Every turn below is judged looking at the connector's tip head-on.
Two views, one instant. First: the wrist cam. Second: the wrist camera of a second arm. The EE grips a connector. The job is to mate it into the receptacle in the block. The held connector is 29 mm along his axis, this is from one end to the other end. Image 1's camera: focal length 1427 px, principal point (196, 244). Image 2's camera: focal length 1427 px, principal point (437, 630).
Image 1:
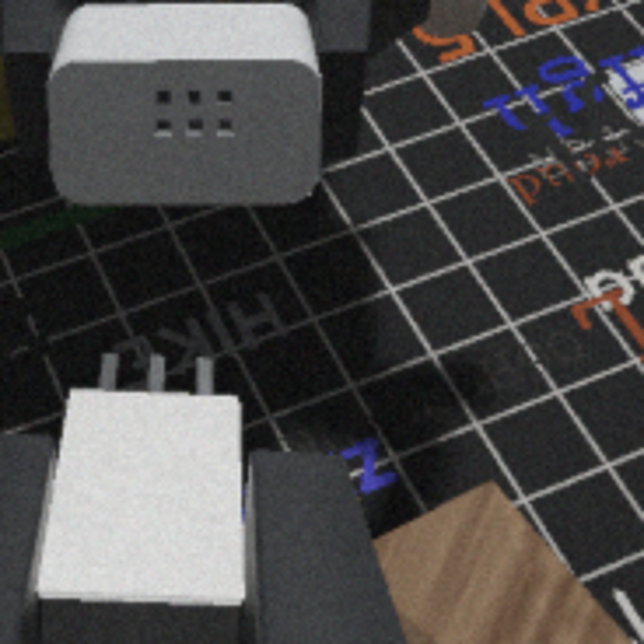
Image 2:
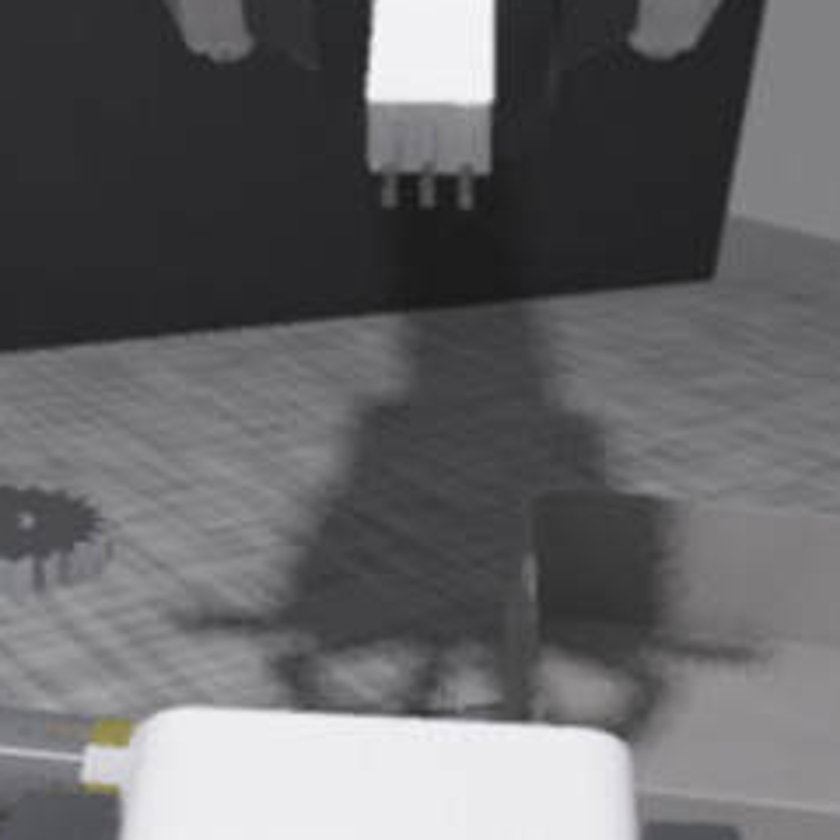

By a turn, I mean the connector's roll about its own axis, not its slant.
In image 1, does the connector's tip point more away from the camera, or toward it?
away
